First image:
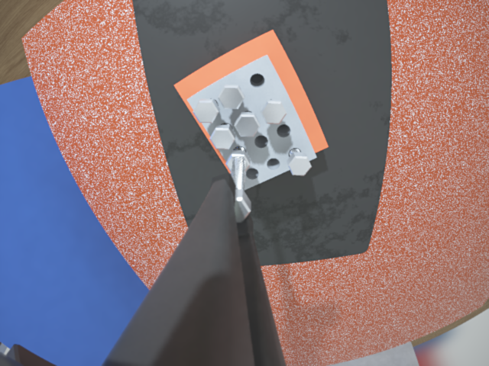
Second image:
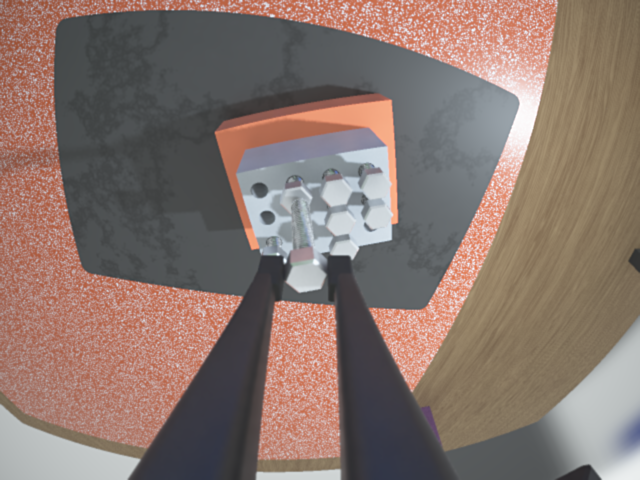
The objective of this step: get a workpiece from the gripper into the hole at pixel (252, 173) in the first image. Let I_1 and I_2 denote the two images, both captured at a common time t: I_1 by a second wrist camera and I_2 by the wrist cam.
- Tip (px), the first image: (239, 162)
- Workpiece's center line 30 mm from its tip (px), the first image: (236, 183)
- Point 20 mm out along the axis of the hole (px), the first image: (252, 185)
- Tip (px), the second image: (300, 206)
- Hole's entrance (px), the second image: (259, 190)
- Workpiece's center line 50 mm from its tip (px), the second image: (305, 264)
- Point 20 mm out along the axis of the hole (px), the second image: (256, 205)
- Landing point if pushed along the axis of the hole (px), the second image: (298, 186)
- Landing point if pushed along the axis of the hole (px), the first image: (240, 149)
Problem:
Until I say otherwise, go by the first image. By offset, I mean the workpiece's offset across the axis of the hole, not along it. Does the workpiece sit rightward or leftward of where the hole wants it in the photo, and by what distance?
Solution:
Leftward, 10.8 mm
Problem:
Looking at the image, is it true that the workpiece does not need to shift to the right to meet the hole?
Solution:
No
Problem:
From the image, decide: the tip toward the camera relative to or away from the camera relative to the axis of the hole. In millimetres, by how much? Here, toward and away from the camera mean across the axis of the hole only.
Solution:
Toward, 21.6 mm
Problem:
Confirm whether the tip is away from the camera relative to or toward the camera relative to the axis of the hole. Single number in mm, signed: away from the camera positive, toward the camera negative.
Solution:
-21.6
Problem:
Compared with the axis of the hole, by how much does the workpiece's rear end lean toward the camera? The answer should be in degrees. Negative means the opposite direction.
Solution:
0.0
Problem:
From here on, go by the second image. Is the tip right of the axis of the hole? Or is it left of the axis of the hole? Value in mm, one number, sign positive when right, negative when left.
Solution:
23.8
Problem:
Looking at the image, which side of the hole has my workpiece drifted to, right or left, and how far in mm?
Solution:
Right, 23.8 mm
